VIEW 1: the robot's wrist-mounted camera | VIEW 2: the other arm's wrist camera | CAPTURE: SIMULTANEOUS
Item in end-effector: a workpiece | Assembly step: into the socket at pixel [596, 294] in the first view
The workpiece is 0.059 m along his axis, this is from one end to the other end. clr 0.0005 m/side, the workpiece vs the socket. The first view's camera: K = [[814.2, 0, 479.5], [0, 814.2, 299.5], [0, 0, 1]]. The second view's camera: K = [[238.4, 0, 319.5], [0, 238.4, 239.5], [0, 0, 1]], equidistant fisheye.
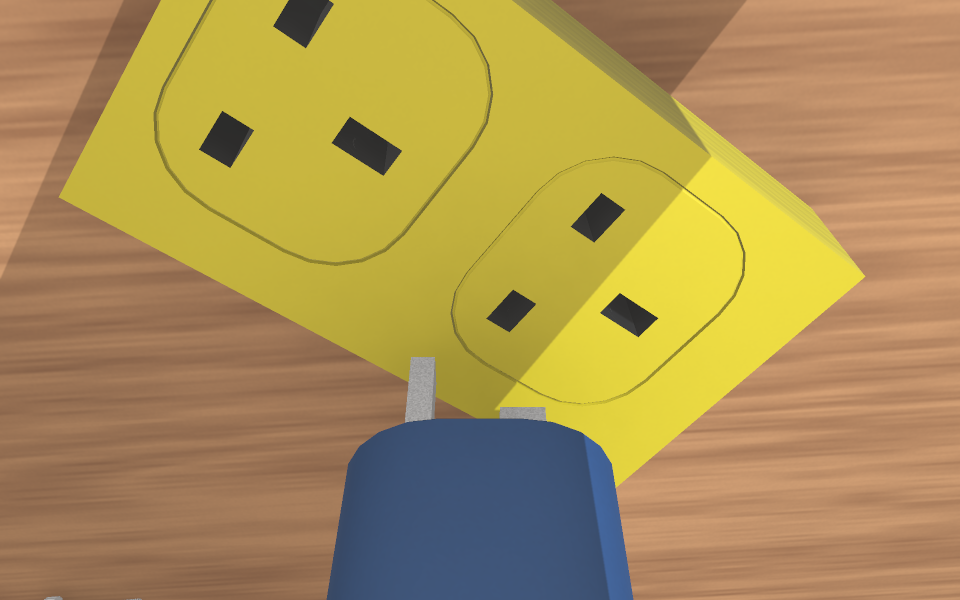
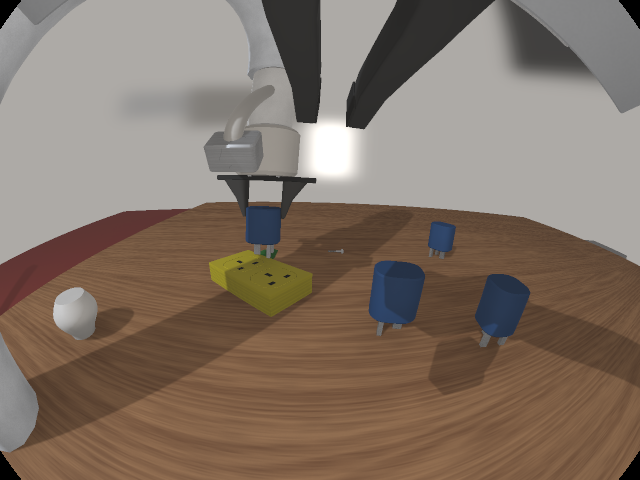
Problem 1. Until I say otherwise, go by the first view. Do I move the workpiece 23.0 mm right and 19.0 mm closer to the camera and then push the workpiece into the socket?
No. Swing the workpiece's back end 3.0 degrees right and 4.1 degrees closer to the camera, pivoting on its leading end. Turn it 37.1 degrees clockwise, as seen from its back end. Then make that move, and slide it straight in.
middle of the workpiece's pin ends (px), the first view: [479, 412]
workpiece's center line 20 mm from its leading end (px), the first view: [479, 505]
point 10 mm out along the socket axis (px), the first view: [606, 330]
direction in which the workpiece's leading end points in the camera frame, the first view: [0.00, -0.63, 0.78]
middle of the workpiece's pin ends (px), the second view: [262, 254]
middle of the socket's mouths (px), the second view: [243, 263]
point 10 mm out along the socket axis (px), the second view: [242, 255]
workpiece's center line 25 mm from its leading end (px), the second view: [263, 235]
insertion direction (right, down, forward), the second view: [-0.03, 0.95, 0.30]
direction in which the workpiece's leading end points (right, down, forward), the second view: [-0.07, 0.97, 0.22]
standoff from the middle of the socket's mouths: 3.8 mm
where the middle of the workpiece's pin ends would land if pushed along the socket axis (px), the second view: [263, 257]
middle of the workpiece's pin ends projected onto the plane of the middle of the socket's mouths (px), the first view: [479, 398]

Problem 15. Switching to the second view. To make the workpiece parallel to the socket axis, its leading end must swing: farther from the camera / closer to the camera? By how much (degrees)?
3.7 degrees farther

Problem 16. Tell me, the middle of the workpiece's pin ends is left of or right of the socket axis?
right

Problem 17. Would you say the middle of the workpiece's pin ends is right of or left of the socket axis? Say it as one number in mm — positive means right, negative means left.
25.0

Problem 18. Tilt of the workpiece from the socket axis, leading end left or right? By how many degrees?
3.4 degrees left

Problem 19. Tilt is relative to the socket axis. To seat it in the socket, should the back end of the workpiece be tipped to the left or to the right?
left

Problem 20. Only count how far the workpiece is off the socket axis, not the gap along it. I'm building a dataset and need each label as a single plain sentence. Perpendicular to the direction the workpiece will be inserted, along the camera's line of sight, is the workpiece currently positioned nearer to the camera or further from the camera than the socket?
It is positioned further from the camera.
